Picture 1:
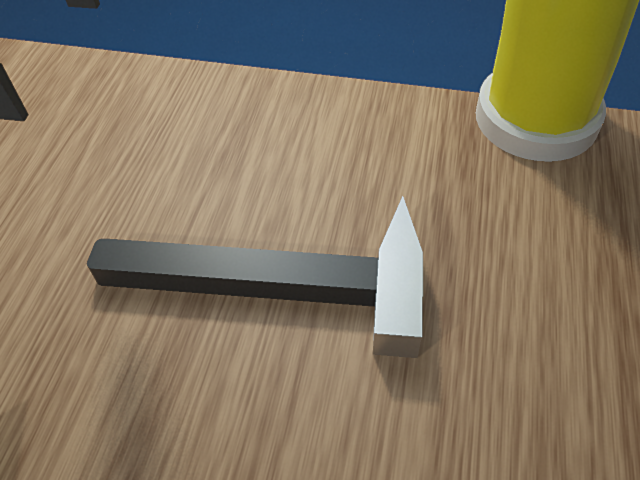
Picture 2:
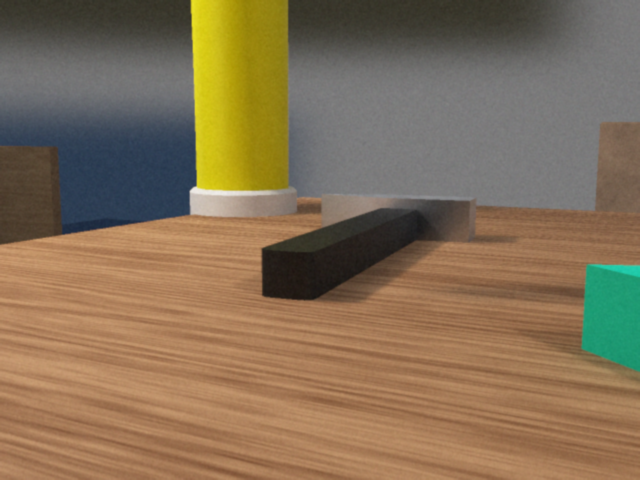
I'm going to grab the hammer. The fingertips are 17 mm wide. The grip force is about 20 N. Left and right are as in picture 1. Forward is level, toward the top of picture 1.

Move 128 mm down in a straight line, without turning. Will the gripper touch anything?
Yes.
